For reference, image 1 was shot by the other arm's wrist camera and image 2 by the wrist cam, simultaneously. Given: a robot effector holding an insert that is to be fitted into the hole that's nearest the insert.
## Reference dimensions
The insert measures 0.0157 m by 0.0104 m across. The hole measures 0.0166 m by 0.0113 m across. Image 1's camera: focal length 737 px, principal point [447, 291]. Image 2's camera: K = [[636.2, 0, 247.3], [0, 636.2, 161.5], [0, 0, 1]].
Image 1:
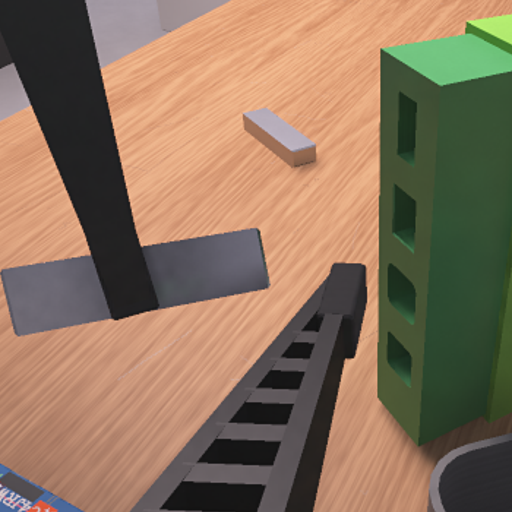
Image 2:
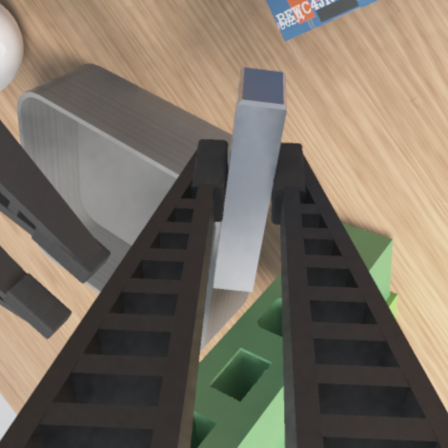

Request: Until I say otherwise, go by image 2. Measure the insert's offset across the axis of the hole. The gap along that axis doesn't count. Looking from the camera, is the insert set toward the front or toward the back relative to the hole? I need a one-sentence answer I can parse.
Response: It is set toward the front.

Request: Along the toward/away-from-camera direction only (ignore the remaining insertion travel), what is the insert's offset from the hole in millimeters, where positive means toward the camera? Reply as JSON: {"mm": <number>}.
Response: {"mm": 1.0}

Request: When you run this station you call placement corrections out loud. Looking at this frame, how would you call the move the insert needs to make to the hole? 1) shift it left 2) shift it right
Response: 1

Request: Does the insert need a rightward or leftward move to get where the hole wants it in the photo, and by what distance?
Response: Leftward, 1.2 mm

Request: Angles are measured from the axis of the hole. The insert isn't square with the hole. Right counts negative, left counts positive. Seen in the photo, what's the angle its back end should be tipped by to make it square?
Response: 10°

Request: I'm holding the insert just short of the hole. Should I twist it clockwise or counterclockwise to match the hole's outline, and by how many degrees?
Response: Clockwise, 33 degrees.

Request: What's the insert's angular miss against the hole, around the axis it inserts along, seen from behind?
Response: 33 degrees counterclockwise

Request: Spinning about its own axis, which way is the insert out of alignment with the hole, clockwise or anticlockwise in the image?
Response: It's out anticlockwise.

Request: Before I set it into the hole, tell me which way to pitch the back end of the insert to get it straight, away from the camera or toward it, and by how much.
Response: Away from the camera by 7°
